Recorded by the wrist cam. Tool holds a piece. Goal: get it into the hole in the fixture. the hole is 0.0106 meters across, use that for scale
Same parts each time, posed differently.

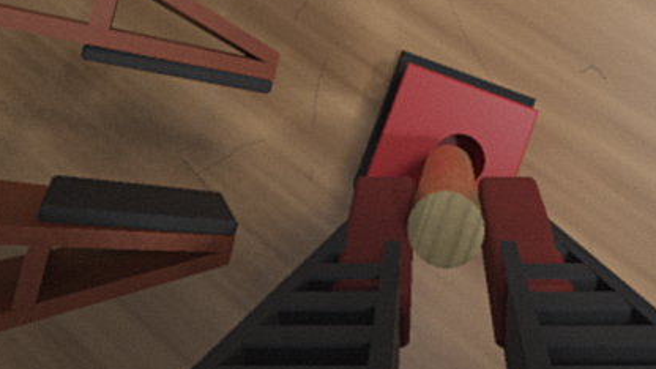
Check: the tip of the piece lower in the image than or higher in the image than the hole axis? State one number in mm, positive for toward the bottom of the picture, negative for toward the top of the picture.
0.0
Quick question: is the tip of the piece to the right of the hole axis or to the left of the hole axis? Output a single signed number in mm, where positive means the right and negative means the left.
-2.6
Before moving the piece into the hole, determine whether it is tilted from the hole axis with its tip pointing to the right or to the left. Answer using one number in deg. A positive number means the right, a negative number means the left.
+2.6
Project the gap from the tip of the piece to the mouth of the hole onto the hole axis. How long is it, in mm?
Hard to tell when looking along the axis: roughly 6 to 19 mm. A look from the side would help.

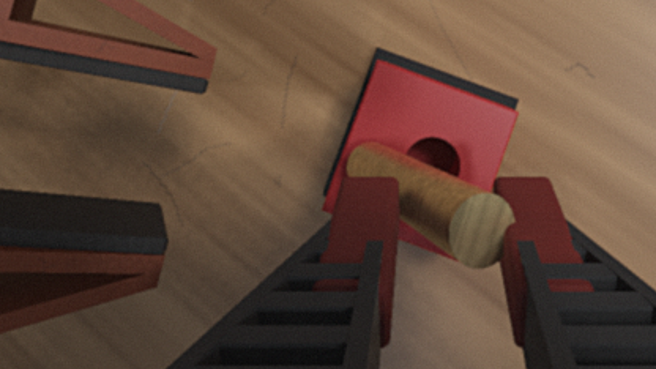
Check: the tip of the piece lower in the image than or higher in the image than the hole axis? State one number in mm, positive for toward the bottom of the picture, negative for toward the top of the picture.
-0.5
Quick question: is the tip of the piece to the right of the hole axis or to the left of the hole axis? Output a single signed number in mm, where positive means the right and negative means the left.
-11.0
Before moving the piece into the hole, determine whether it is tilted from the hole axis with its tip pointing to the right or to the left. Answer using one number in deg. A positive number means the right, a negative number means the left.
-23.7
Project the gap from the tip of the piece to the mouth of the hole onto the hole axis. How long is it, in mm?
Hard to tell when looking along the axis: roughly 0 to 11 mm. A look from the side would help.

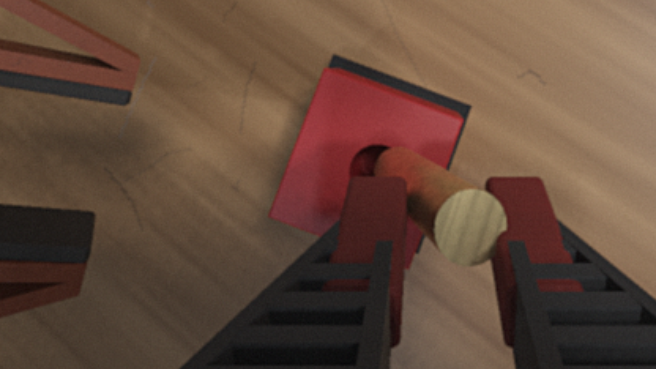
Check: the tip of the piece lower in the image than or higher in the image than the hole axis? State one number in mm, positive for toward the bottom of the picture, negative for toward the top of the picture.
-1.0
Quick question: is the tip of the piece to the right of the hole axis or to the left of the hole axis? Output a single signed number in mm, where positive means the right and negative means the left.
+4.1
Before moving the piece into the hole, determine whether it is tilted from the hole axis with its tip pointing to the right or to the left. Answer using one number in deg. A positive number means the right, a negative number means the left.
-14.4
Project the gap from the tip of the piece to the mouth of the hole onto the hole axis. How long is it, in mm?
Hard to tell when looking along the axis: roughly 0 to 12 mm. A look from the side would help.

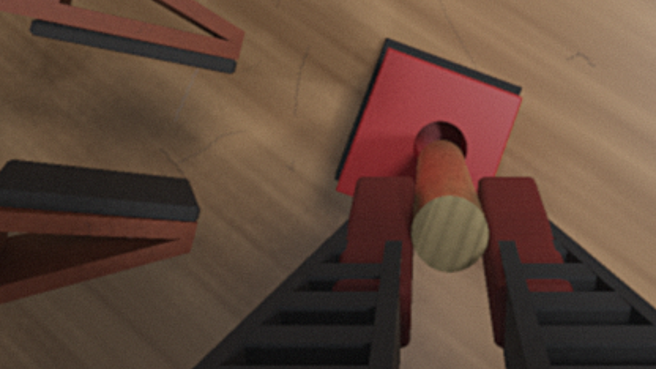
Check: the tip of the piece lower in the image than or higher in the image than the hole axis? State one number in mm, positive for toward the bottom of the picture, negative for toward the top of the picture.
+1.9
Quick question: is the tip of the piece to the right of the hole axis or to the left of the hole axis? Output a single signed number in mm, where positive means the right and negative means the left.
-0.1
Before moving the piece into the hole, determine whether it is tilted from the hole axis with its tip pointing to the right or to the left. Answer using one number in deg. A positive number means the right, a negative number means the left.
+0.1
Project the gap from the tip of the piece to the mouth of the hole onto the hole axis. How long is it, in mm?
Hard to tell when looking along the axis: roughly 3 to 15 mm. A look from the side would help.
